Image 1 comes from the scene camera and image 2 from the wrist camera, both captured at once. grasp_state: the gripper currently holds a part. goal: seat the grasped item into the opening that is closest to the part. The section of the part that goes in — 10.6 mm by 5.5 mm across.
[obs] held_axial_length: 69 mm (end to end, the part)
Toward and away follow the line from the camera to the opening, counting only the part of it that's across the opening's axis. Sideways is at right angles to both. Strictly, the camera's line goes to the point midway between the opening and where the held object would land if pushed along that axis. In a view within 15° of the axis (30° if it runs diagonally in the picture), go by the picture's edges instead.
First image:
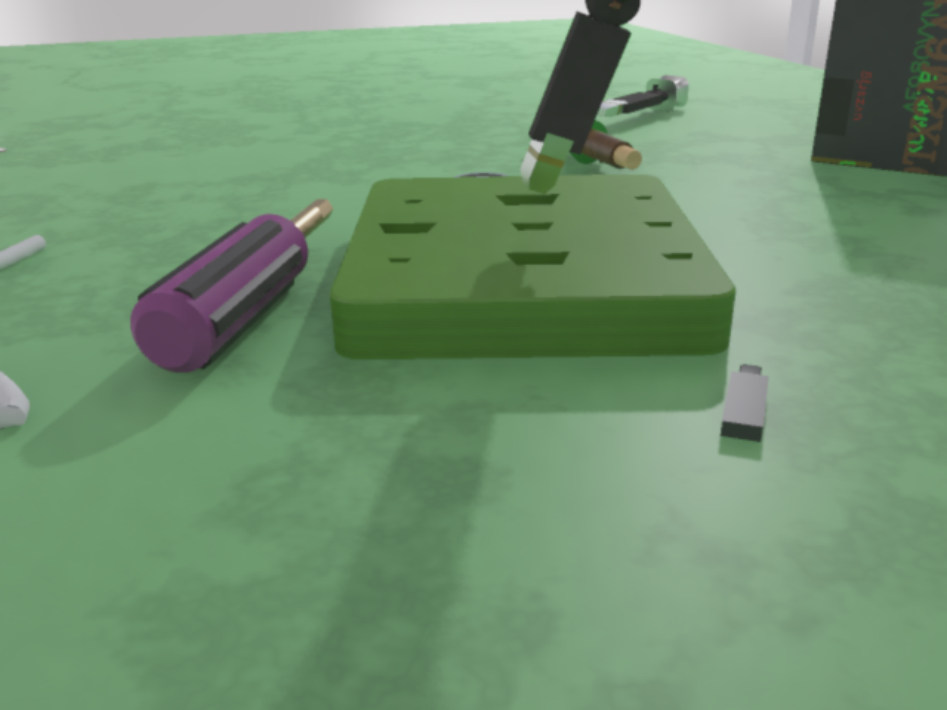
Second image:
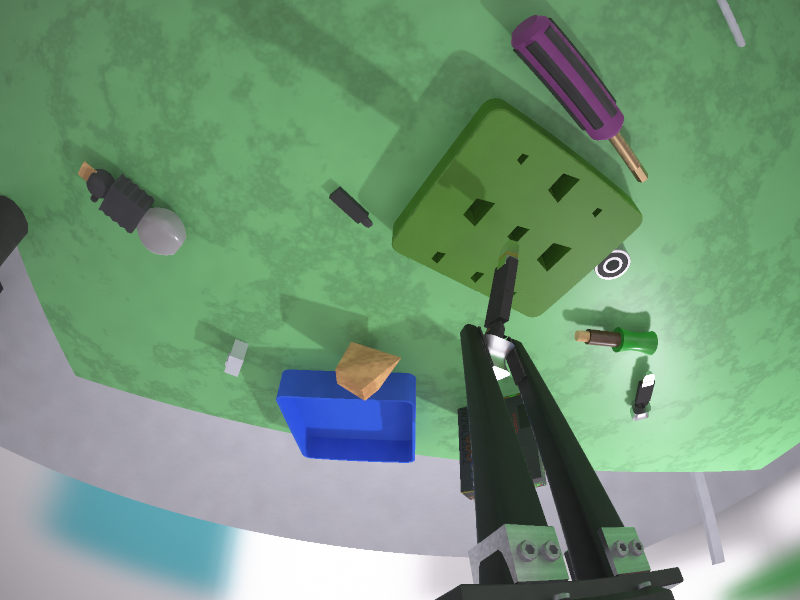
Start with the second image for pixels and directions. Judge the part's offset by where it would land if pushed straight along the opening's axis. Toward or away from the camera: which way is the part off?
Toward the camera

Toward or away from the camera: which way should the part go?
Away from the camera

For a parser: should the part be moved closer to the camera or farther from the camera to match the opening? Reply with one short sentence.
It should be moved farther from the camera.

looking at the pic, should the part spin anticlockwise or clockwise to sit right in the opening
clockwise

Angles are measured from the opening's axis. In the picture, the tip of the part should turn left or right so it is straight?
left

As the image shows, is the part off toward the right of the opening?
No

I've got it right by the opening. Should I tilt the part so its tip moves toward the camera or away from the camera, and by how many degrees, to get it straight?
Tip away from the camera, 10°

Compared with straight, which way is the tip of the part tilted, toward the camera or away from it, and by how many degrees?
Toward the camera, 10°

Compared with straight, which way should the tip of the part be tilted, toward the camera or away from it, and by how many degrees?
Away from the camera, 10°
